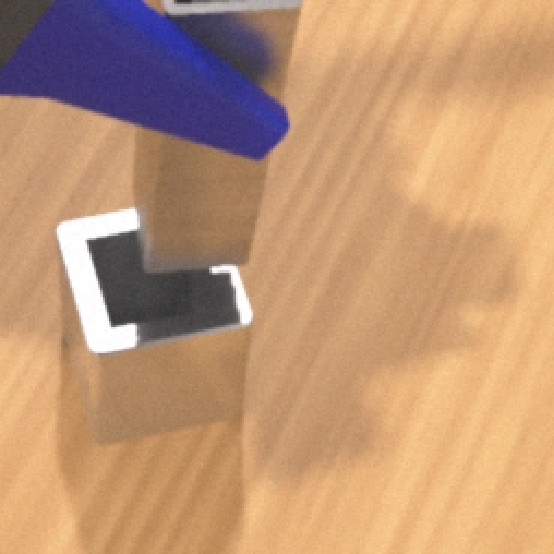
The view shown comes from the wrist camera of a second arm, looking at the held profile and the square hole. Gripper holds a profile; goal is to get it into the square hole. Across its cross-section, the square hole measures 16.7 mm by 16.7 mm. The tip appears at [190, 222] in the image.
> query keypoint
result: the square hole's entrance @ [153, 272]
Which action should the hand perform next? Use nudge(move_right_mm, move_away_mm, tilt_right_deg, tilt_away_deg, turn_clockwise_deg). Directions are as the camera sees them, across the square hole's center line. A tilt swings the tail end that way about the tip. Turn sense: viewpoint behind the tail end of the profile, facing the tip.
nudge(-5.1, -2.0, -3, 8, -8)
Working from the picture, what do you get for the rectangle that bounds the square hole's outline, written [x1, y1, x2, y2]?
[83, 216, 224, 329]
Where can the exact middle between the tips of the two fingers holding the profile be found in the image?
[259, 69]
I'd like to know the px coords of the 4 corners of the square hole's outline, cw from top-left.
[83, 238], [194, 216], [224, 306], [110, 329]
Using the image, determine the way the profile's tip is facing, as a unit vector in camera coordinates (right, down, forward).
[-0.05, 0.31, 0.95]
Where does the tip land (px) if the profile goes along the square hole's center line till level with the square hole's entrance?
[188, 262]
